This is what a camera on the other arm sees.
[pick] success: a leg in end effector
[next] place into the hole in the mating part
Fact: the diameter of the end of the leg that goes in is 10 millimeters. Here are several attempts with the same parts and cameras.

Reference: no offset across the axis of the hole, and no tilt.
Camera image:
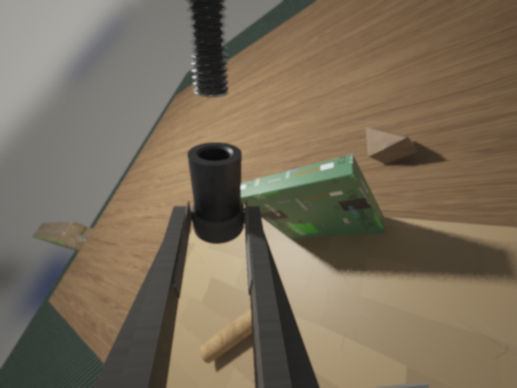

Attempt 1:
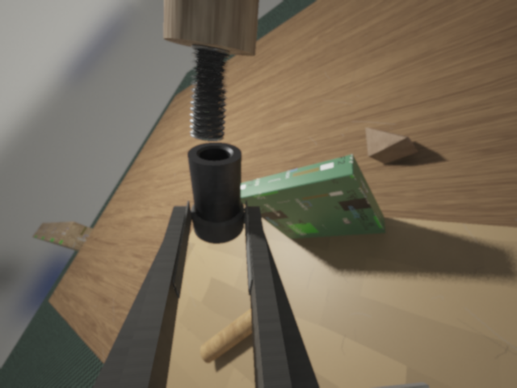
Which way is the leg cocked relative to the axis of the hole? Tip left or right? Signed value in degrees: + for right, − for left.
-6

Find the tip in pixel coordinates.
(207, 136)

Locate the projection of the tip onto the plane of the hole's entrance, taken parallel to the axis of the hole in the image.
(209, 161)

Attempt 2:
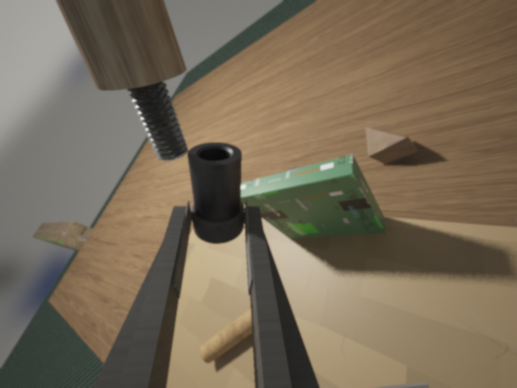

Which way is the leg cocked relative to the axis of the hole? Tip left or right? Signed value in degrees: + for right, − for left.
10

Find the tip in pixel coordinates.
(173, 153)

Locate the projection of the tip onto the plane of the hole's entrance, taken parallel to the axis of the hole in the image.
(173, 156)

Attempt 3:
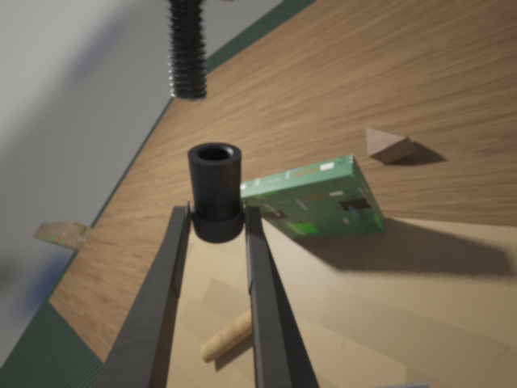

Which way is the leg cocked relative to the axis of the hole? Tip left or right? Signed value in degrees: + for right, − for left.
-4

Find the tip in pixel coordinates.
(189, 96)

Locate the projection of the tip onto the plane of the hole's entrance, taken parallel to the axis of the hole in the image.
(195, 154)

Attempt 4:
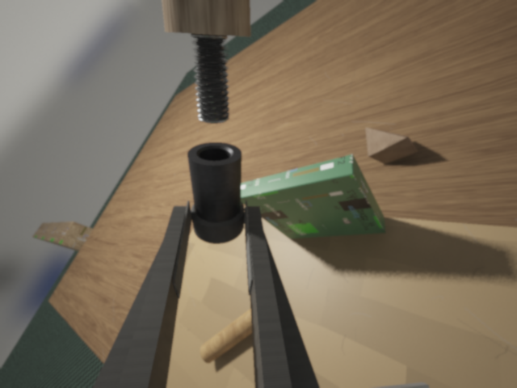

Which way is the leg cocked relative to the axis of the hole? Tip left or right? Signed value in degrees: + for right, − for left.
0

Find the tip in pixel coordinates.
(214, 119)

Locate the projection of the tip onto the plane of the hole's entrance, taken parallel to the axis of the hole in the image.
(215, 148)

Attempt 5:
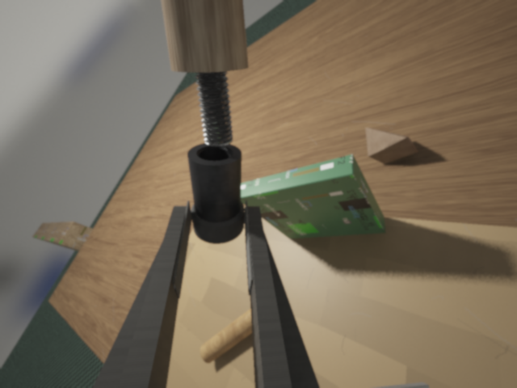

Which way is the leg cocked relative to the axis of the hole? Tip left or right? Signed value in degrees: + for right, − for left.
4

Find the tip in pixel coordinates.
(219, 141)

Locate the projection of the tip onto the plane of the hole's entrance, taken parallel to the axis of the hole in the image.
(219, 147)

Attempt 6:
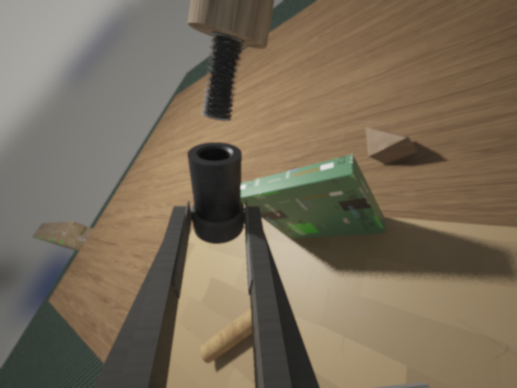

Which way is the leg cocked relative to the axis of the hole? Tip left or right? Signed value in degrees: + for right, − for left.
-12

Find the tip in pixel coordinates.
(216, 117)

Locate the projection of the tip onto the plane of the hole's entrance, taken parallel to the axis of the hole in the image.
(217, 147)

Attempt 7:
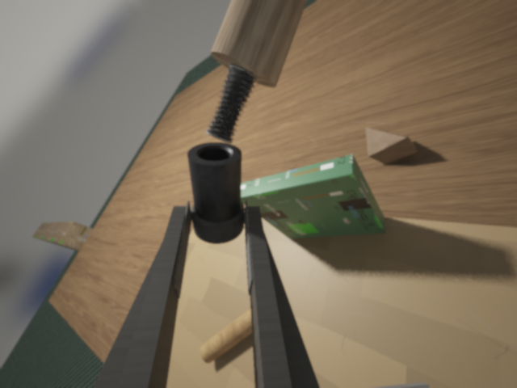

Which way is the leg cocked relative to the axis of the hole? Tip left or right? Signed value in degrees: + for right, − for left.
-23

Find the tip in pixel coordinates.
(218, 137)

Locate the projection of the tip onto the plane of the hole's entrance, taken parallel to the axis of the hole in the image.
(219, 148)
